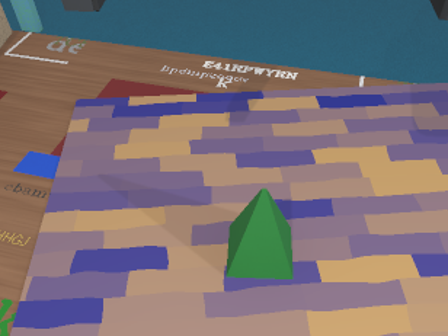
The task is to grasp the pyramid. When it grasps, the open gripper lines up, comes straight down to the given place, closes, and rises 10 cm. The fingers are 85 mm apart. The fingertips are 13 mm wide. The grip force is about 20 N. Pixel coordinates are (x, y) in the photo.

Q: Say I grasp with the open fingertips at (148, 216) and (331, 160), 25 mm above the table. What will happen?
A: The fingers miss it, and close on air.
